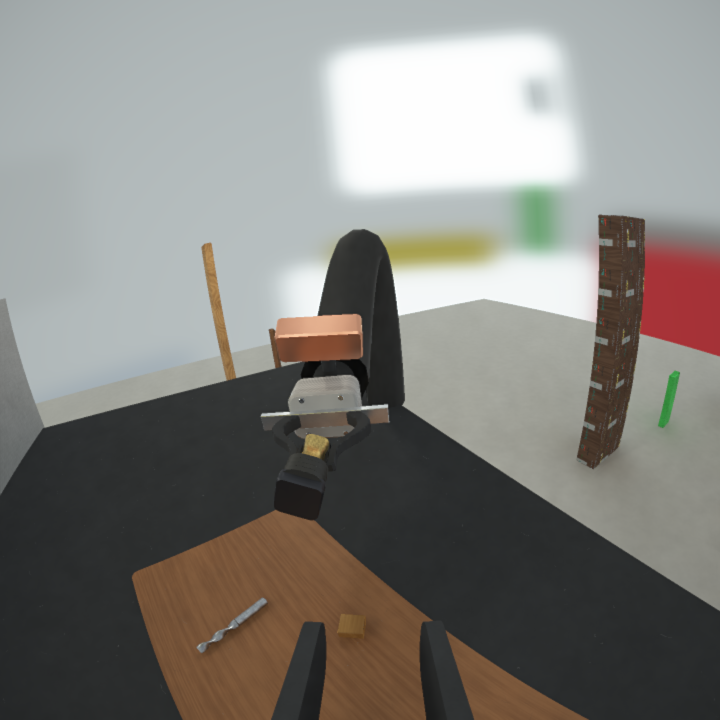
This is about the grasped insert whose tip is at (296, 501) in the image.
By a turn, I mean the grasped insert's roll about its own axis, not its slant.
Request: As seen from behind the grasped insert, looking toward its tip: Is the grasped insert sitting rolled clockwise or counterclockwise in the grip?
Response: Counterclockwise
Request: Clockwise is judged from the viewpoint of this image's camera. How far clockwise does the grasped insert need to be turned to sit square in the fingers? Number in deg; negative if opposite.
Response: -19
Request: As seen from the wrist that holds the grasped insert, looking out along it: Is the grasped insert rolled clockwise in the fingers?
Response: No
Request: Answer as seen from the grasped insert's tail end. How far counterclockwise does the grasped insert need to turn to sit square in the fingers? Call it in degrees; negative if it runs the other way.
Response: -19
